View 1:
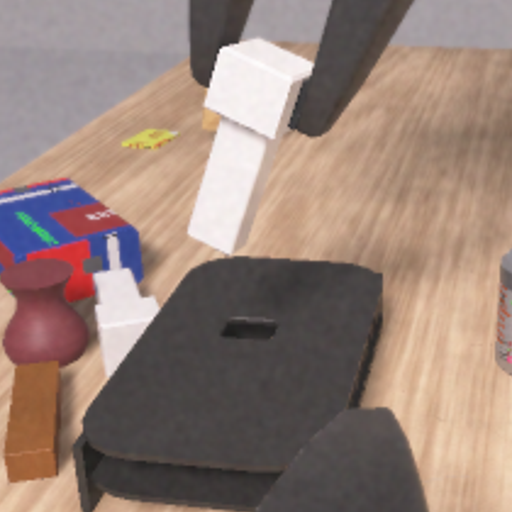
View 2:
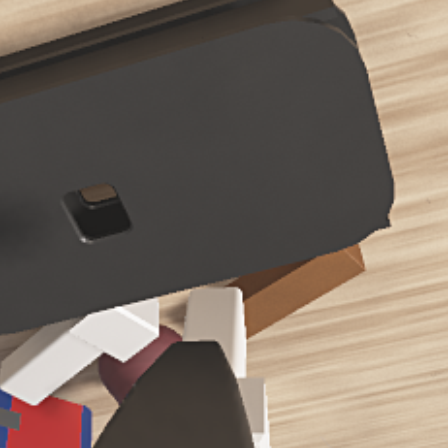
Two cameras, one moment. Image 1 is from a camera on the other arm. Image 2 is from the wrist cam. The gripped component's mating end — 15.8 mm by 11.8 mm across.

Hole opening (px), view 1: (249, 328)
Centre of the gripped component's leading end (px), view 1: (215, 241)
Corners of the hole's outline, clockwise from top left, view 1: (229, 317), (279, 320), (270, 339), (218, 335)
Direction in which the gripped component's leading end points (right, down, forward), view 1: [-0.32, 0.84, 0.44]
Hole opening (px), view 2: (97, 214)
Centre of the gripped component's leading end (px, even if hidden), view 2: (217, 317)
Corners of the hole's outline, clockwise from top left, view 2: (59, 196), (109, 182), (133, 231), (85, 243)
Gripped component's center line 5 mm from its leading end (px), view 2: (216, 328)
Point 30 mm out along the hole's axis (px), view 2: (93, 297)
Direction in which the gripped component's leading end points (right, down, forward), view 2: [0.09, -0.34, 0.93]
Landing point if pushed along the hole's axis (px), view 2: (205, 185)
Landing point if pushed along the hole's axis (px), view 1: (225, 372)
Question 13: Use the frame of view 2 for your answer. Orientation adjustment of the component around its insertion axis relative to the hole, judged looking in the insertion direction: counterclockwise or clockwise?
counterclockwise
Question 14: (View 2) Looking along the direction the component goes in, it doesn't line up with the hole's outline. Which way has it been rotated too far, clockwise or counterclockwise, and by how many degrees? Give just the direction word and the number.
clockwise 12
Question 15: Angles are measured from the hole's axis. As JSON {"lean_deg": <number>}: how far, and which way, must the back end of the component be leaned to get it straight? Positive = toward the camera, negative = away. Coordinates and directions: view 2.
{"lean_deg": -19}
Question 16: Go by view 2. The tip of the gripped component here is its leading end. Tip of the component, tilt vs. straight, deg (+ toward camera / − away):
-19°
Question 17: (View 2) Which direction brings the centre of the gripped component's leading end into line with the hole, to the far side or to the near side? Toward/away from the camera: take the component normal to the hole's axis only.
Far side
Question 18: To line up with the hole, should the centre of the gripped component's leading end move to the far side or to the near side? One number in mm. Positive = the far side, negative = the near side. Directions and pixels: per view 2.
9
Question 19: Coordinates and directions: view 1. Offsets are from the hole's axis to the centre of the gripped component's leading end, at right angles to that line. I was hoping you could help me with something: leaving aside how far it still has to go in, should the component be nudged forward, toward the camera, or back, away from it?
back
